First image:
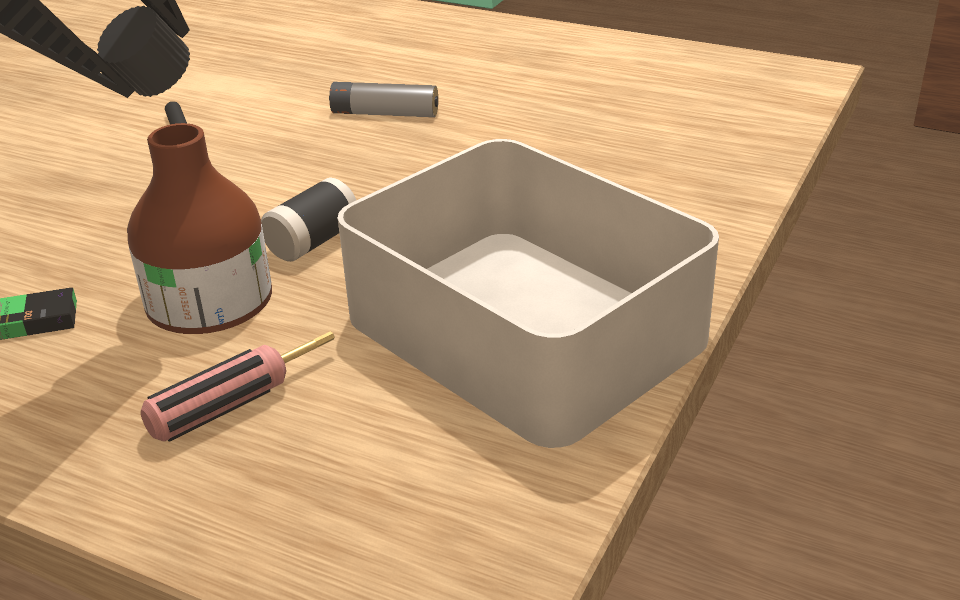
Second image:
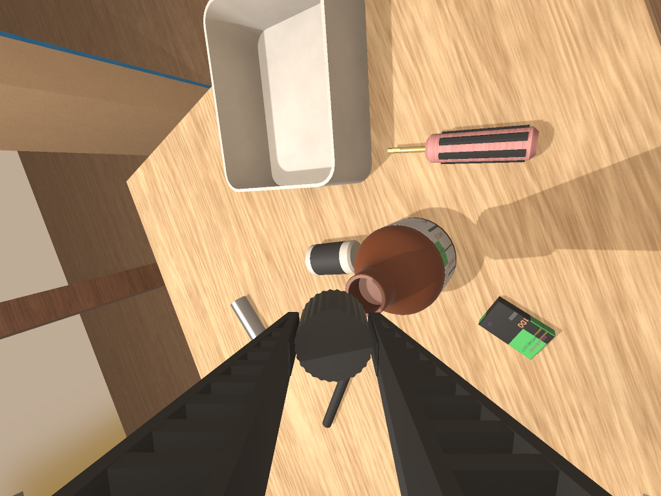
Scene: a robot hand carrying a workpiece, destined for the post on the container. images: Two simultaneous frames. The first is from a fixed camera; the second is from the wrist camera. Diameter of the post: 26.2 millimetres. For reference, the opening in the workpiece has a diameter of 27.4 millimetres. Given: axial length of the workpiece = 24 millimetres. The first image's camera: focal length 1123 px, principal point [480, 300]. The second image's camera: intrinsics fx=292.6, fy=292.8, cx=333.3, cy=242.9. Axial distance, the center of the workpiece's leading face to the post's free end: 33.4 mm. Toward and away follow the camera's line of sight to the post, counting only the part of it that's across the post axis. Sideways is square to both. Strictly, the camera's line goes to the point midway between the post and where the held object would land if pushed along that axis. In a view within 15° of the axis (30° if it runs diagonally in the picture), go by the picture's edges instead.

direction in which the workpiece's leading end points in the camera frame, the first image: [0.39, 0.45, 0.80]
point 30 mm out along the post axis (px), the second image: [336, 317]
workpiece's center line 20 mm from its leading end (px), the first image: [133, 40]
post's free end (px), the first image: [175, 134]
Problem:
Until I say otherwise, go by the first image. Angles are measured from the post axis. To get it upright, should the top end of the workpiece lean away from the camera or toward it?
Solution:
away
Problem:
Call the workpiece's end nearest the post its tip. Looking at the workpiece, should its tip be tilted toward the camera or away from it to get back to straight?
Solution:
toward
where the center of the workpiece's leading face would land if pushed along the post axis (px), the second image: [365, 295]
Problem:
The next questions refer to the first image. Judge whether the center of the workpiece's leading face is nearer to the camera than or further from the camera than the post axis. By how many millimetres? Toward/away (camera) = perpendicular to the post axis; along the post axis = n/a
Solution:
nearer, 0.3 mm
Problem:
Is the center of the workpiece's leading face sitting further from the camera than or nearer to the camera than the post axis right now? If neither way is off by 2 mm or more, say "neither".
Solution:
neither
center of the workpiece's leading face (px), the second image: [333, 320]
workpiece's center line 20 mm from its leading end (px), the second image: [333, 341]
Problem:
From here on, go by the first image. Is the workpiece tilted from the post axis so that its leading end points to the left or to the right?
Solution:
right
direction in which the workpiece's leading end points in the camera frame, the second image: [0.00, -0.16, 0.99]
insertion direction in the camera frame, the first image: [0.03, 0.82, 0.57]
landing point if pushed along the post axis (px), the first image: [174, 135]
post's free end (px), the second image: [364, 295]
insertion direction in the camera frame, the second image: [0.54, -0.21, 0.82]
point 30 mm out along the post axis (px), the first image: [163, 75]
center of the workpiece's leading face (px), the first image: [161, 68]
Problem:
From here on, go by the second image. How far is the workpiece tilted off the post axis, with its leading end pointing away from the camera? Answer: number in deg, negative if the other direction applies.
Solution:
27
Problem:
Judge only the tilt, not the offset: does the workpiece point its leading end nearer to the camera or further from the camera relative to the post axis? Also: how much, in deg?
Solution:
further, 27 degrees
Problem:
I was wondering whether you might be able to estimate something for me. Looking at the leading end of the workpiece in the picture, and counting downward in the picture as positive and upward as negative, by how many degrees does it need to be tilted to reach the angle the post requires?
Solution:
+19°
